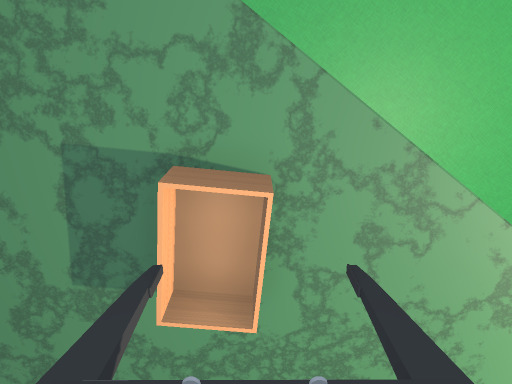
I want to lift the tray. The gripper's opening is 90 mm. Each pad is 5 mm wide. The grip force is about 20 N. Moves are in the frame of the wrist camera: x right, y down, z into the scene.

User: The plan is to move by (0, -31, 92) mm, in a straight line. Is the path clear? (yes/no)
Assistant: yes

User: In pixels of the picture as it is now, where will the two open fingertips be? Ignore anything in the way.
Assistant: (195, 201) and (313, 201)
